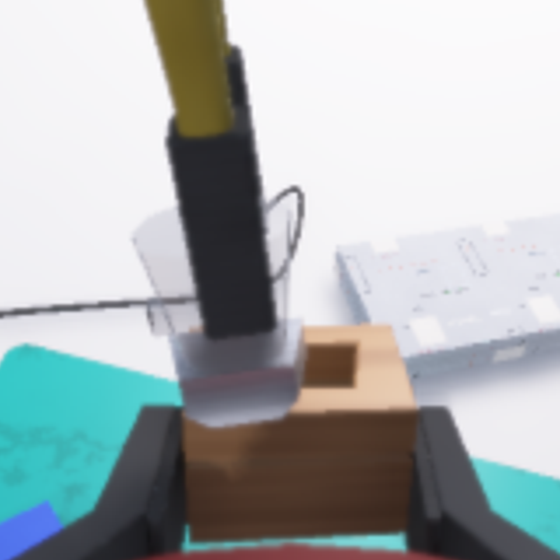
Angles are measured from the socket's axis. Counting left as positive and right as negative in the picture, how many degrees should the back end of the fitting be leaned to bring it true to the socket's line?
-8°

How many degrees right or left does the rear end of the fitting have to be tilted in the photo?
8° right.

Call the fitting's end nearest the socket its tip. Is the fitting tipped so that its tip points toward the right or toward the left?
Its tip points toward the right.

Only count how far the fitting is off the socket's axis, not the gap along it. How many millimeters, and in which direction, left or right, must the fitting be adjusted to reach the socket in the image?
7.1 mm, right

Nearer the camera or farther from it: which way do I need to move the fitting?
Farther from it.

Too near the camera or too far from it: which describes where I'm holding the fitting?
Too near the camera.
